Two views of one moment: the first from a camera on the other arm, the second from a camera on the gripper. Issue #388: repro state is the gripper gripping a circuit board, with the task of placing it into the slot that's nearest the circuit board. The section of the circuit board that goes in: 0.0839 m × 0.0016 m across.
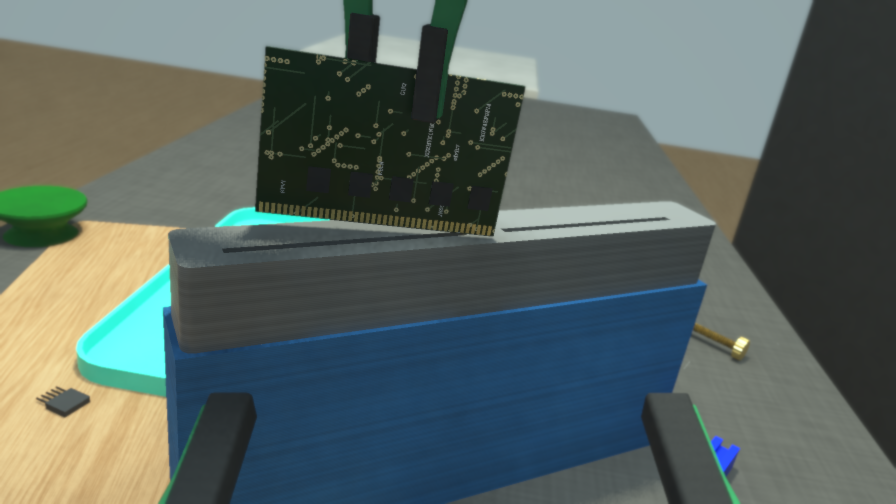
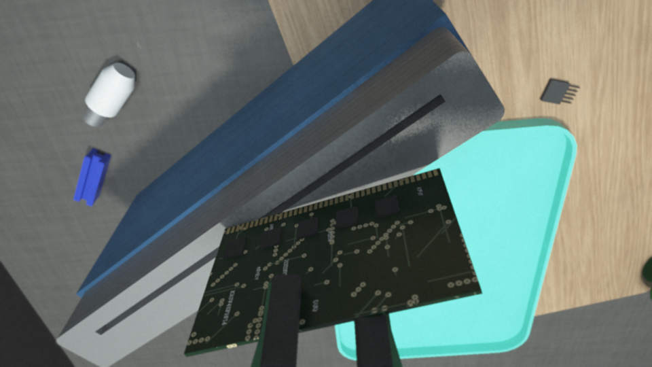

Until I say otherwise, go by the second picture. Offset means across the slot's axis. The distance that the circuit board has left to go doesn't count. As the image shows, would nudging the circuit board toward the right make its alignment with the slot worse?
No
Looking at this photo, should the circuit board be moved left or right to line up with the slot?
It should be moved right.
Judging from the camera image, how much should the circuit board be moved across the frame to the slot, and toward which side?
5 mm toward the right
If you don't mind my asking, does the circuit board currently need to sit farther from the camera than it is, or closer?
closer
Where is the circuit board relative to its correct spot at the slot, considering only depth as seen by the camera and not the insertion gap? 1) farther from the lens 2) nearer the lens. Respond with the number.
1
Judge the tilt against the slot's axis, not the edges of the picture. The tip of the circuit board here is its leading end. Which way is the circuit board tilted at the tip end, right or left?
Right
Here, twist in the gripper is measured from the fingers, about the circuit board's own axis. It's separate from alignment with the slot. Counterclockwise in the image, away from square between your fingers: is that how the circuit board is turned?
Yes
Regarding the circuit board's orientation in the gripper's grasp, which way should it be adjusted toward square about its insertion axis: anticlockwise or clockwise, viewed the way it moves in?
Clockwise
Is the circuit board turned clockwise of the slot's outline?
Yes.
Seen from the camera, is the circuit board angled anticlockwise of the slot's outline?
No
